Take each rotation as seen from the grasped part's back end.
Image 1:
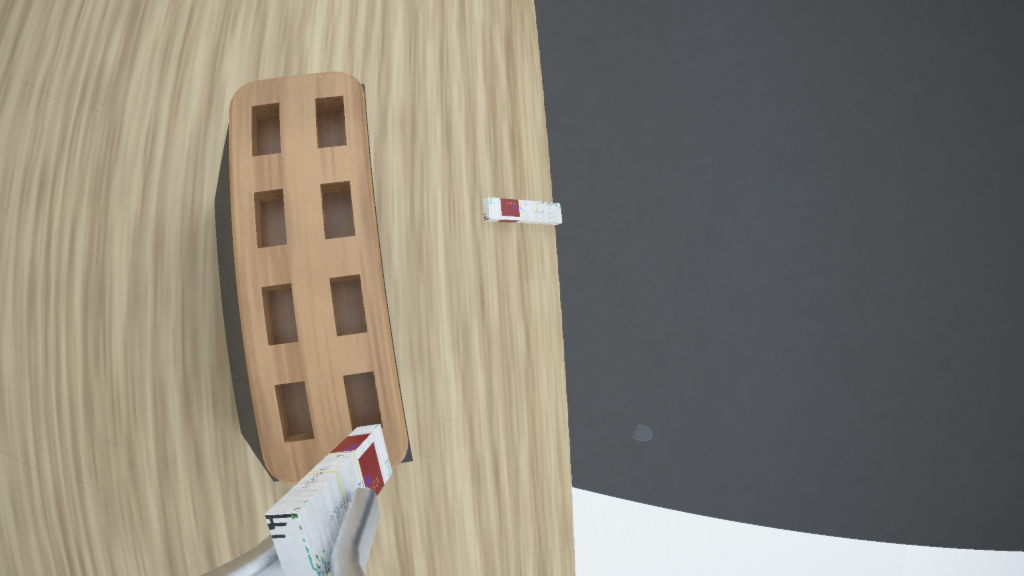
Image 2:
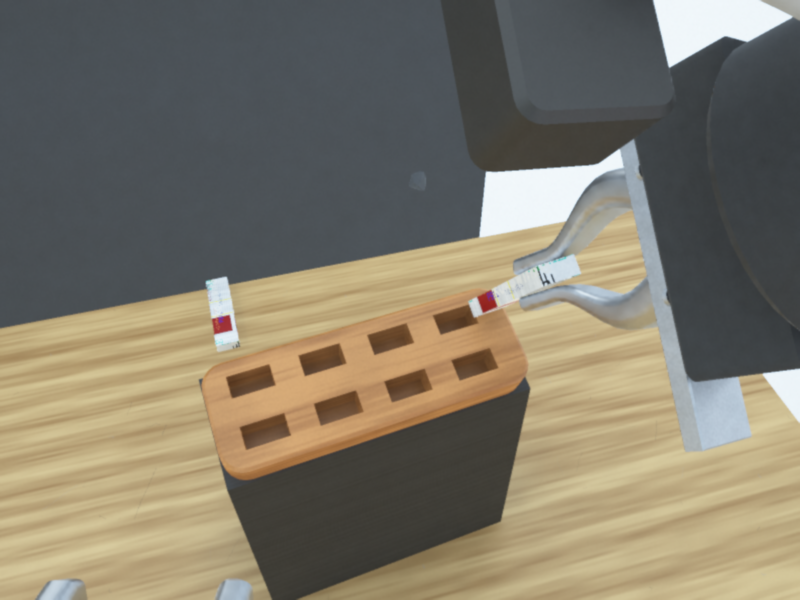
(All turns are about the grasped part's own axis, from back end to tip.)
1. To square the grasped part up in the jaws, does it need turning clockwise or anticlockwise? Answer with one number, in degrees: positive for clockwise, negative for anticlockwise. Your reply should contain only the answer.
11
